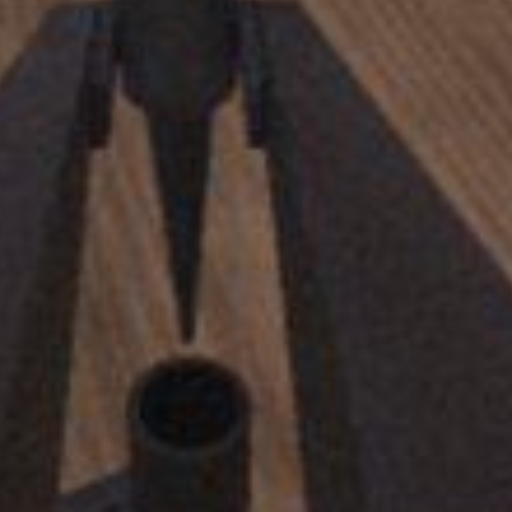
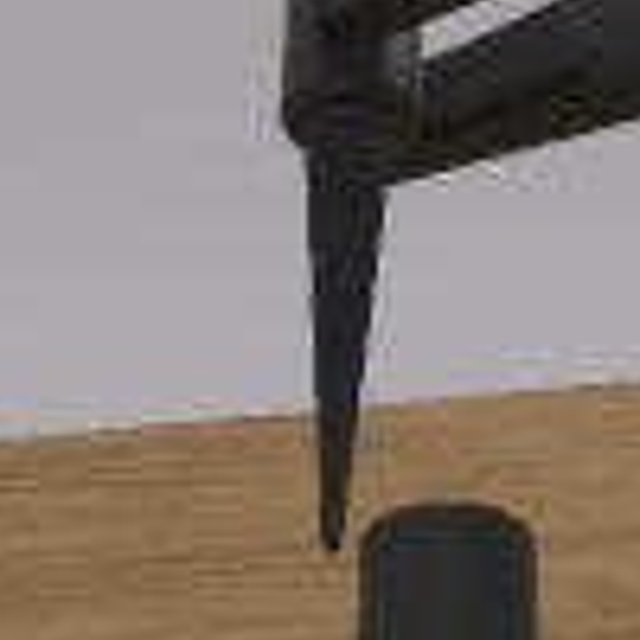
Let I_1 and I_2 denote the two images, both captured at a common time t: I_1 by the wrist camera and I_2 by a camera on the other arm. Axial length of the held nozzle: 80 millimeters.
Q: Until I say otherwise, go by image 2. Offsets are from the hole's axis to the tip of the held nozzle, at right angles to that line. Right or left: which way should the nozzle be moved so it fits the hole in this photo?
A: right

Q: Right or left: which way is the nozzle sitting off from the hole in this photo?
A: left

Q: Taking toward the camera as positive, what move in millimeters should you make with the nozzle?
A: 0.9 mm
